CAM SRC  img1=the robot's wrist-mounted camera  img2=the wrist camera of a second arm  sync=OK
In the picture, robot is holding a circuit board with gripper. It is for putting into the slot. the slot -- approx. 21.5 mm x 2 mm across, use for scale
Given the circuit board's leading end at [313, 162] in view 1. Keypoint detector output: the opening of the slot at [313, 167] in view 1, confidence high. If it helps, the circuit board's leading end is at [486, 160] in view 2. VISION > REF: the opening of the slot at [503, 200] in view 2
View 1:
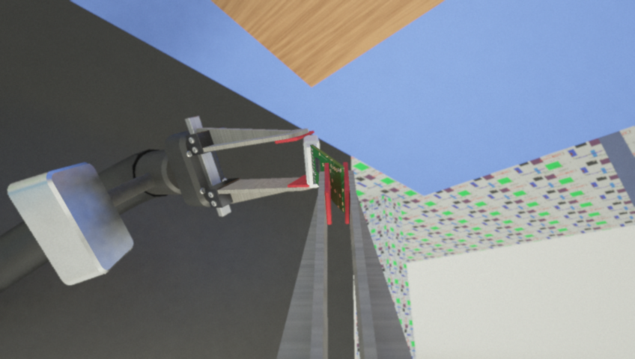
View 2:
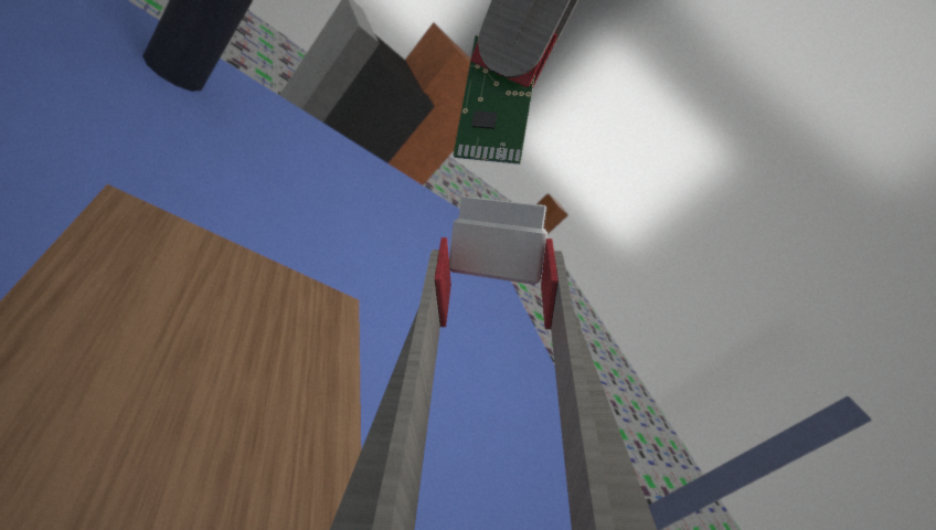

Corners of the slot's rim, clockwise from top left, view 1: [310, 150], [313, 150], [316, 184], [313, 184]
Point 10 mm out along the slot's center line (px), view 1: [314, 173]
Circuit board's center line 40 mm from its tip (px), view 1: [341, 188]
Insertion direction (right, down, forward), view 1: [-0.05, -0.37, 0.93]
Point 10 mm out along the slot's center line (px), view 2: [507, 168]
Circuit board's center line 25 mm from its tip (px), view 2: [499, 85]
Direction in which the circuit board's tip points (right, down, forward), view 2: [-0.17, 0.98, -0.14]
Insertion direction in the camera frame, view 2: [-0.12, 0.98, 0.14]
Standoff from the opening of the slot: 11.7 mm
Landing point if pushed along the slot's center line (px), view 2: [481, 198]
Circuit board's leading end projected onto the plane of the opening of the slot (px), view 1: [312, 156]
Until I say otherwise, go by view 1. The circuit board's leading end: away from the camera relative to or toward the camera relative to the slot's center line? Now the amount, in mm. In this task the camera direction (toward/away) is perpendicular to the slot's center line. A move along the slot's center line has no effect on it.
Toward, 7.0 mm
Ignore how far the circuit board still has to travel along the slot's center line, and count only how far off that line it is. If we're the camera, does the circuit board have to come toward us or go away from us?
away from us
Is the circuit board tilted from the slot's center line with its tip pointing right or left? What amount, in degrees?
Left, 16.1 degrees
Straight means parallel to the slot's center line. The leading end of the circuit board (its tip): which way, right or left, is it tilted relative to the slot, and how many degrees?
Left, 16.1°
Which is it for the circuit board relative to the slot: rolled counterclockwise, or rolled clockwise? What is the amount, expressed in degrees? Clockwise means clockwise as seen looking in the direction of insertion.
Counterclockwise, 1.1 degrees
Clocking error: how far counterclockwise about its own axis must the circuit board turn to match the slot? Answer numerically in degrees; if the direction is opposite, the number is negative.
-1.1
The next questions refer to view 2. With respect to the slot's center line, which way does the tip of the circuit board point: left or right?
Left
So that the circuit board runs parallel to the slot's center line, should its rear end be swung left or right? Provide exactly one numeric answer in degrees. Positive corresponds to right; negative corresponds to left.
-2.4
